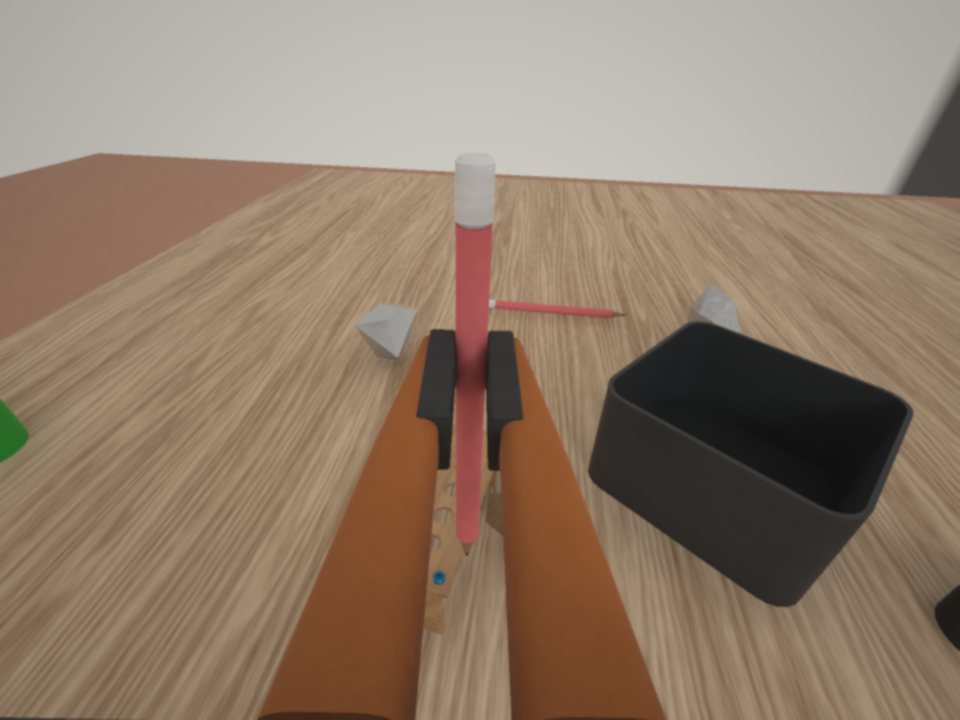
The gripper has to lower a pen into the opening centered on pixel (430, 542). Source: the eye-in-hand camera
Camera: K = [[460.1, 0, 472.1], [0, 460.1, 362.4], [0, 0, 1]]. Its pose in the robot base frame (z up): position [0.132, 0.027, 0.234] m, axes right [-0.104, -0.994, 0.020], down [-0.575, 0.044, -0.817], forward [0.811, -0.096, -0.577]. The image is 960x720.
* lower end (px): (466, 555)
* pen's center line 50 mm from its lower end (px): (468, 464)
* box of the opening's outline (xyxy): [420, 533, 440, 551]
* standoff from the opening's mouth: 20.2 mm
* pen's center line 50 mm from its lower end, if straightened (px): (468, 464)
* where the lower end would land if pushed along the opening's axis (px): (466, 584)

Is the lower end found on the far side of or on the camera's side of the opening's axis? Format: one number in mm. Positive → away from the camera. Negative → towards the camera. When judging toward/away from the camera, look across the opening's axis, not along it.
-19.8

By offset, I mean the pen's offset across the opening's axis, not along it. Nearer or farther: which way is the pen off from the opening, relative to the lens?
Nearer

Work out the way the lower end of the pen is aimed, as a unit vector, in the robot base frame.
[0.00, 0.00, -1.00]

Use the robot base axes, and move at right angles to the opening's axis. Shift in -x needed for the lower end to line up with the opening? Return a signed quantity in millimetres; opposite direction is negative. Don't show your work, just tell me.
-20.4

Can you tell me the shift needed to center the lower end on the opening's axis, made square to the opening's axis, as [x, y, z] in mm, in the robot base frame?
[20.4, 13.8, 0.0]
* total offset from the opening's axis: 24.6 mm
